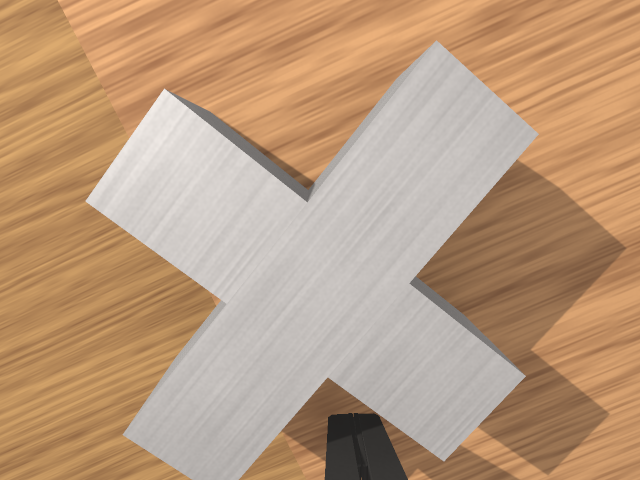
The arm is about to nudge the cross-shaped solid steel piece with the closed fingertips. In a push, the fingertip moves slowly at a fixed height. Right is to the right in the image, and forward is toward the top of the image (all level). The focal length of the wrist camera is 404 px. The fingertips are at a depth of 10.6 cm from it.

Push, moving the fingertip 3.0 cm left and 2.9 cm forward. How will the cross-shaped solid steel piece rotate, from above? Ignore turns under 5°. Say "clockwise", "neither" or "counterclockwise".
clockwise

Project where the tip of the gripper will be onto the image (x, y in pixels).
(232, 315)
